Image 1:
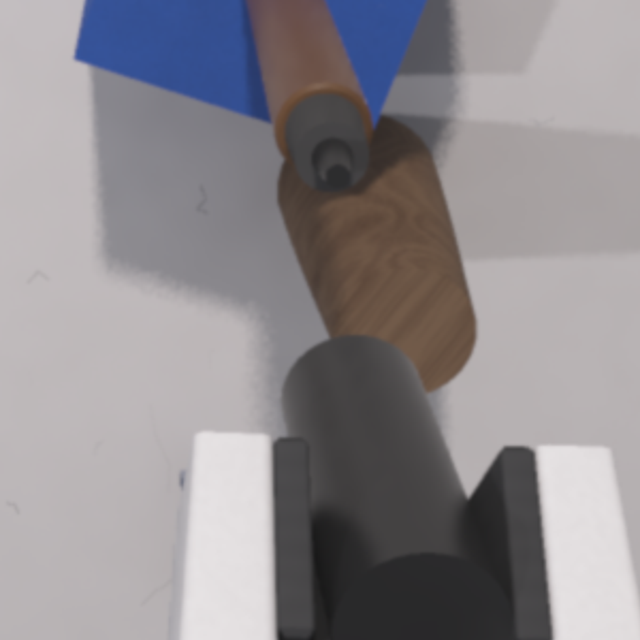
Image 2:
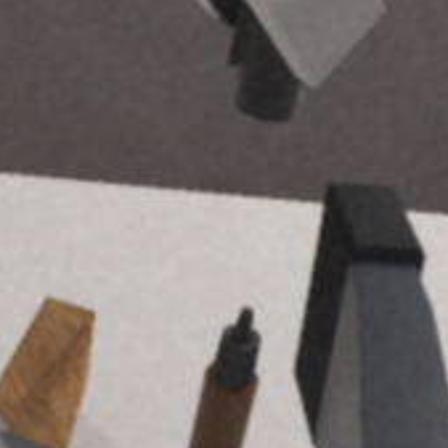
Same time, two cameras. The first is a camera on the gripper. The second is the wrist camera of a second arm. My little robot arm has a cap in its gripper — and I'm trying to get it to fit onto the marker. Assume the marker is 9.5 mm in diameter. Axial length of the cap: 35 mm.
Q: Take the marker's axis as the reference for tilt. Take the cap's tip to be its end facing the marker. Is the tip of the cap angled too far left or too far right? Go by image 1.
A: Too far left
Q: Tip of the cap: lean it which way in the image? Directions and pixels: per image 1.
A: Right
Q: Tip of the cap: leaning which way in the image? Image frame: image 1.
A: Left
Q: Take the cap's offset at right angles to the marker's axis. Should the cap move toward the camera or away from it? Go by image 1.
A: toward
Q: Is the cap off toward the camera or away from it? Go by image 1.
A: away
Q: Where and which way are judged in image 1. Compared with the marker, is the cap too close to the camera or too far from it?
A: Too far
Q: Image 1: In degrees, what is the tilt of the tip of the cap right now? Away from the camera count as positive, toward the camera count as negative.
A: -1.7°
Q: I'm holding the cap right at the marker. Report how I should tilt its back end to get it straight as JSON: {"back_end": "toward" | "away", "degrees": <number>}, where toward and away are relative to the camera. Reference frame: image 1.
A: {"back_end": "toward", "degrees": 1.7}
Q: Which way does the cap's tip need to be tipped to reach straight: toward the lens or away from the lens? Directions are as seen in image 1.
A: Away from the lens, by 1.7°.
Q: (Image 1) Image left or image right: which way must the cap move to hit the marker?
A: Image right
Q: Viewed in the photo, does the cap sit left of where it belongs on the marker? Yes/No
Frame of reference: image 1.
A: Yes
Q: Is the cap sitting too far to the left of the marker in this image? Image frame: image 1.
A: Yes
